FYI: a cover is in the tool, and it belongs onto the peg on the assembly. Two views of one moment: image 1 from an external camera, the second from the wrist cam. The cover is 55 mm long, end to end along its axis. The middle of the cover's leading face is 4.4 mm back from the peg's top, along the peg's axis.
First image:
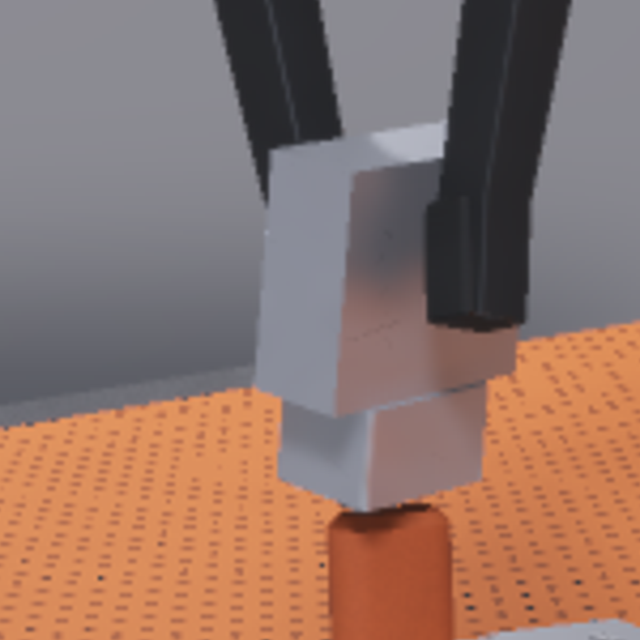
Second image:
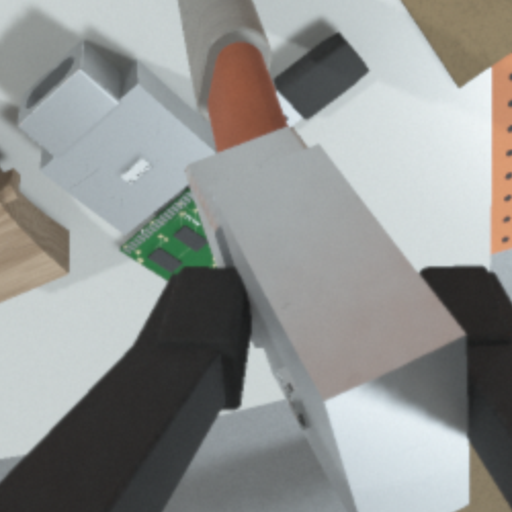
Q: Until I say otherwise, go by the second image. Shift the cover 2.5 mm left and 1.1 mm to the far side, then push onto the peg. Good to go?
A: No. That move goes the wrong way. Swing the cover's back end 9.8° left, pivoting on its leading end. Turn it 23.1° clockwise, as seen from its back end. Move the cover 2.5 mm right and 1.1 mm to the far side. Then guide it straight on.
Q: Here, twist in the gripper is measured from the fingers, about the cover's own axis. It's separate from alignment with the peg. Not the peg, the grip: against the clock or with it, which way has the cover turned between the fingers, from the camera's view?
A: against
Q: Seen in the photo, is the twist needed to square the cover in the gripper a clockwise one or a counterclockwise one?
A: It's a clockwise twist.
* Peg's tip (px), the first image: (388, 510)
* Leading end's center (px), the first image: (379, 479)
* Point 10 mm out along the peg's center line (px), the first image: (385, 447)
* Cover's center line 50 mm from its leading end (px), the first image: (402, 174)
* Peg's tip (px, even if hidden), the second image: (267, 195)
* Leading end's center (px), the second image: (256, 210)
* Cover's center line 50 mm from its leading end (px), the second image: (393, 436)
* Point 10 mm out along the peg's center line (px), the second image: (278, 231)
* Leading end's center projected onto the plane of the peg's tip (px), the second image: (252, 194)
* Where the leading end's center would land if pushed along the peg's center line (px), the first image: (380, 507)
